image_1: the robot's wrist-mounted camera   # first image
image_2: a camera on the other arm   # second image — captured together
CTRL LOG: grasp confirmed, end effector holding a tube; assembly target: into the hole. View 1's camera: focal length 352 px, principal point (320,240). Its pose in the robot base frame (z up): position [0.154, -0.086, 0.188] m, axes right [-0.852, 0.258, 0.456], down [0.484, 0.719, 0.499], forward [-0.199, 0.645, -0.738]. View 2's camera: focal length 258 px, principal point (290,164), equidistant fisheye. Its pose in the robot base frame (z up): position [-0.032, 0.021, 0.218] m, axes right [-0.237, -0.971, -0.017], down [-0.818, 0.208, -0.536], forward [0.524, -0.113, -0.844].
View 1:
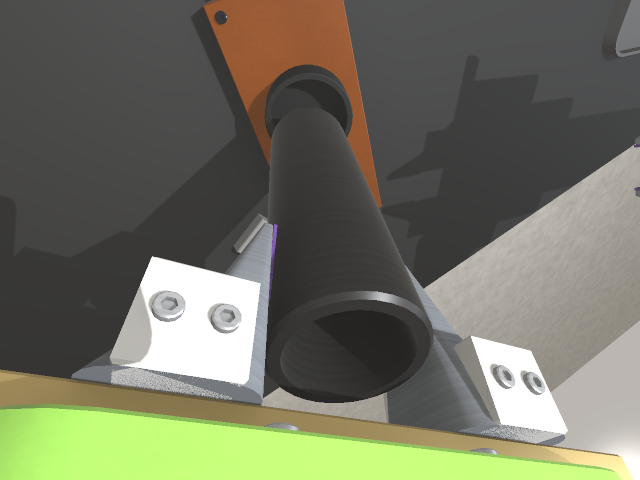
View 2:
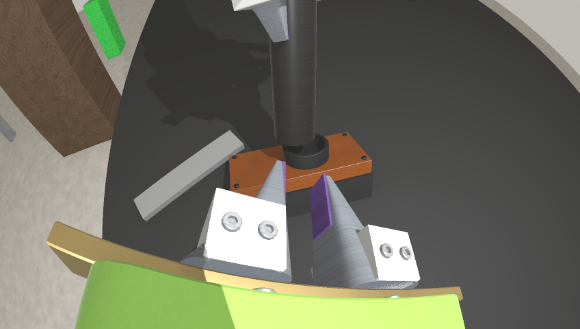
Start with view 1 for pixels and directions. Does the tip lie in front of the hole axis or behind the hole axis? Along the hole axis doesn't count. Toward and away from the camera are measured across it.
Behind

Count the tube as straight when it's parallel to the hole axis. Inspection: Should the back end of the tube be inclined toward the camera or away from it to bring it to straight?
The back end should be inclined 5° away from the camera.

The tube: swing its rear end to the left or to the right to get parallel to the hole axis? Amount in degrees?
Left, 1°
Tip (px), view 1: (308,145)
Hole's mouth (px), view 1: (309,120)
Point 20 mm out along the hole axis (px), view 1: (312,138)
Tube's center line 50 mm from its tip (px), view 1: (318,197)
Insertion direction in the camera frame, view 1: [-0.09, -0.65, 0.76]
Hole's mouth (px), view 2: (305,143)
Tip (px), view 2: (294,135)
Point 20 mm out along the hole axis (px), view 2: (303,123)
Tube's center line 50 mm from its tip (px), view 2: (293,80)
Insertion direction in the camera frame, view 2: [0.11, 0.81, 0.57]
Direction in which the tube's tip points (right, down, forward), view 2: [0.02, 0.81, 0.59]
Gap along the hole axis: 8.2 mm
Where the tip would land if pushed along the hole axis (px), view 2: (295,143)
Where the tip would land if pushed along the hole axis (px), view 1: (307,138)

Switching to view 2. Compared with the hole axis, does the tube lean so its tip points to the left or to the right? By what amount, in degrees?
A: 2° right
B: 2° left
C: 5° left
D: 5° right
C

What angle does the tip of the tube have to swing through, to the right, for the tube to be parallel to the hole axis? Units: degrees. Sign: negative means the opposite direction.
+5
